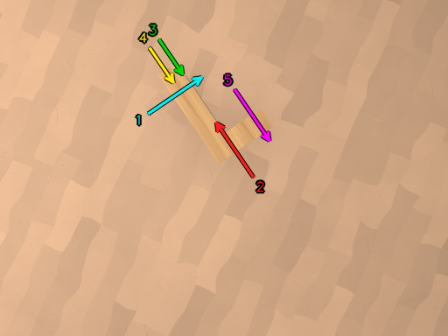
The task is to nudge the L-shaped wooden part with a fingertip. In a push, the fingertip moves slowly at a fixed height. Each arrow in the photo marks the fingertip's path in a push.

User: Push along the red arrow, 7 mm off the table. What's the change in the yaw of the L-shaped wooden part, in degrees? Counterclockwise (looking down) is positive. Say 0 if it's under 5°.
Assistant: 0
